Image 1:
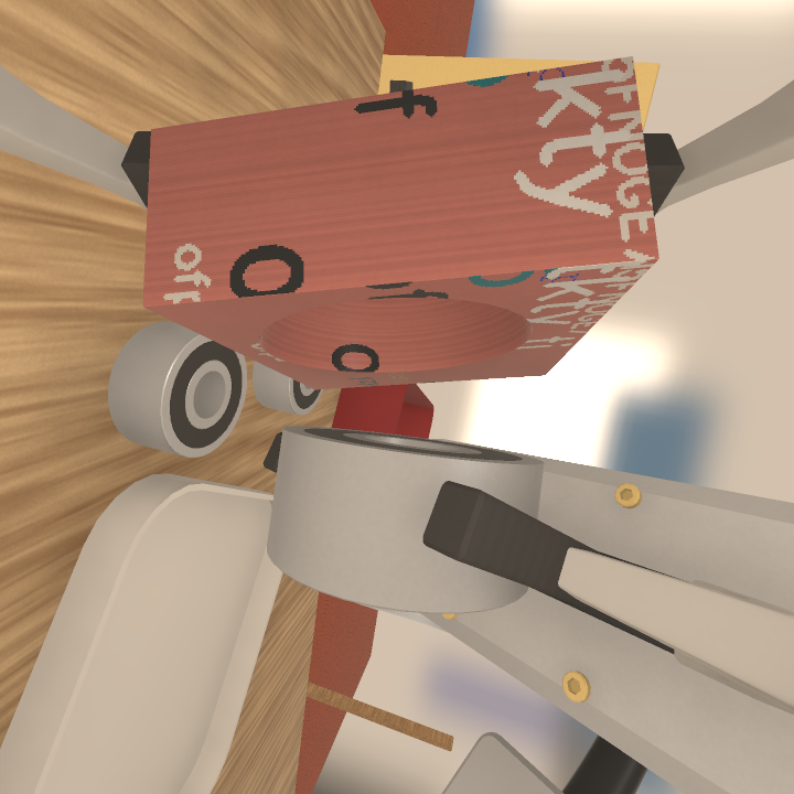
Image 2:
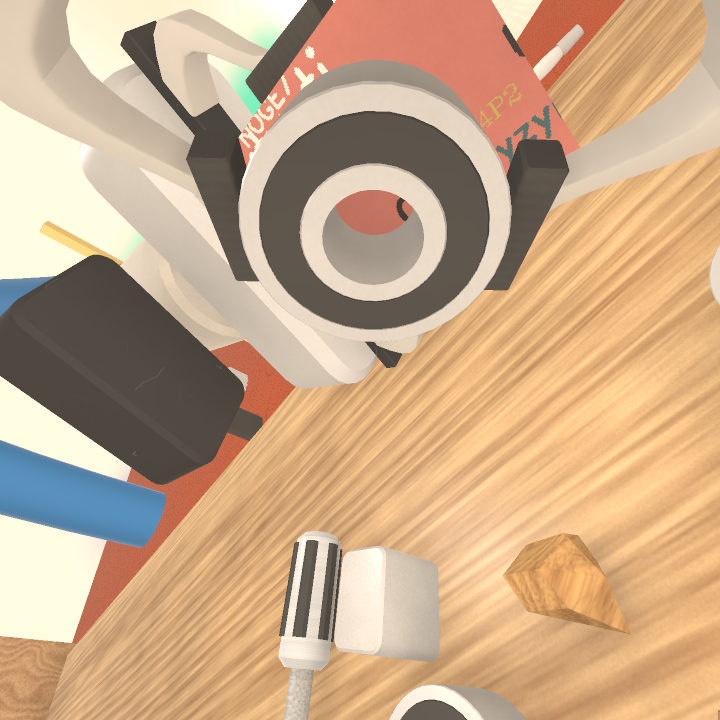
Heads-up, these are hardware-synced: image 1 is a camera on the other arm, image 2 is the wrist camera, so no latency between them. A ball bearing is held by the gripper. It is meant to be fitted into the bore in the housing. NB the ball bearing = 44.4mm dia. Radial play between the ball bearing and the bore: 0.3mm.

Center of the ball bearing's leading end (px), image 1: [412, 442]
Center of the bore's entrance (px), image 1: [396, 345]
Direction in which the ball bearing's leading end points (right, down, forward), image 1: [0.13, -0.99, 0.03]
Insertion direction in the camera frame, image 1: [-0.04, -0.99, 0.15]
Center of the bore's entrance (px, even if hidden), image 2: [377, 193]
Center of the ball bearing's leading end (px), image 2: [374, 195]
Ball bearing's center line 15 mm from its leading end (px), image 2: [373, 228]
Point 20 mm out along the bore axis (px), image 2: [358, 223]
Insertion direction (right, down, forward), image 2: [0.23, -0.61, 0.76]
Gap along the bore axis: 16 mm
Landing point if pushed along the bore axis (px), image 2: [388, 173]
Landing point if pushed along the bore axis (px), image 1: [408, 351]
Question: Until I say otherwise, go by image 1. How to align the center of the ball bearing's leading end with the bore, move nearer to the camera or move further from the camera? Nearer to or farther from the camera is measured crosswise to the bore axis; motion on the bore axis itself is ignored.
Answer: Nearer
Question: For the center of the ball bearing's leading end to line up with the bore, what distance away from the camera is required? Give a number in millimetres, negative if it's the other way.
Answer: -5
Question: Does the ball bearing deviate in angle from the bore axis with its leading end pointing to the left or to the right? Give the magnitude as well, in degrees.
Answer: Right, 10°
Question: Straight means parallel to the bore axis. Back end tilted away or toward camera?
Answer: away
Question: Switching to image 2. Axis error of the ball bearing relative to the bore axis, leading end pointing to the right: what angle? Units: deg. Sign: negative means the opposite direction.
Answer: -11
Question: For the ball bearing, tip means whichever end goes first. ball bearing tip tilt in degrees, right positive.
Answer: -11
